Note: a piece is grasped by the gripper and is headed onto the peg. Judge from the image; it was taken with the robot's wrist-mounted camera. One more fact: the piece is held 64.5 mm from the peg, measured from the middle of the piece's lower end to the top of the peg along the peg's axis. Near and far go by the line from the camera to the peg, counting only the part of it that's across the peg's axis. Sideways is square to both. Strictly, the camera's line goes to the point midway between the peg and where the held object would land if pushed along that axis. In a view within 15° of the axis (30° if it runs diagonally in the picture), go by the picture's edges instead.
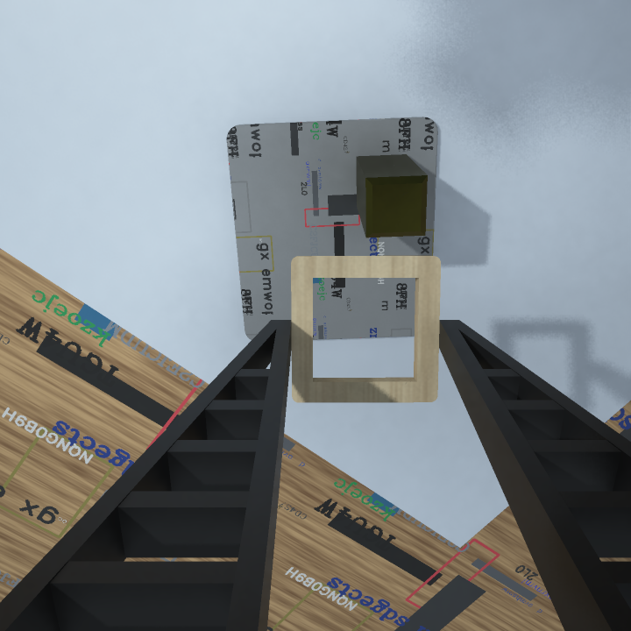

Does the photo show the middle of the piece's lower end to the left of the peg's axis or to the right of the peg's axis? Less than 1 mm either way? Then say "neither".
left

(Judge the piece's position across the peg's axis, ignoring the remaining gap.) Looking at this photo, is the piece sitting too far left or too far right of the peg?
It's sitting too far left.

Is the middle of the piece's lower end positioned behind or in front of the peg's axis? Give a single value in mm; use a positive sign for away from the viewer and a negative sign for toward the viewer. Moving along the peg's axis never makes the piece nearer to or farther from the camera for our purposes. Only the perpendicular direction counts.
5.7

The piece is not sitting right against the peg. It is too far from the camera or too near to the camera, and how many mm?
Too far from the camera, by 5.7 mm.

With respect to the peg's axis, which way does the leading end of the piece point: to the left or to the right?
left

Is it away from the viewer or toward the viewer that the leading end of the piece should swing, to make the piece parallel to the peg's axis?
toward

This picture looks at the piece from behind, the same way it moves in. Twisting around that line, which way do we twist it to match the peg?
Counterclockwise.

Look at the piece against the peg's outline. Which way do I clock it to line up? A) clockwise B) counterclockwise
B

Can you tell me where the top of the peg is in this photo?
(396, 208)

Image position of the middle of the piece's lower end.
(363, 327)

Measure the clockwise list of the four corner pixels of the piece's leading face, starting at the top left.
(291, 255), (436, 255), (433, 397), (292, 397)

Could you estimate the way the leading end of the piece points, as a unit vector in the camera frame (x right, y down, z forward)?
[-0.01, -0.12, 0.99]

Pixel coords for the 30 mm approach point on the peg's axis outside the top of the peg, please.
(411, 234)

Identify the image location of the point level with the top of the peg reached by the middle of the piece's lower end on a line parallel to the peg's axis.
(348, 245)

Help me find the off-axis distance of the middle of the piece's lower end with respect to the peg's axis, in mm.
19.1 mm
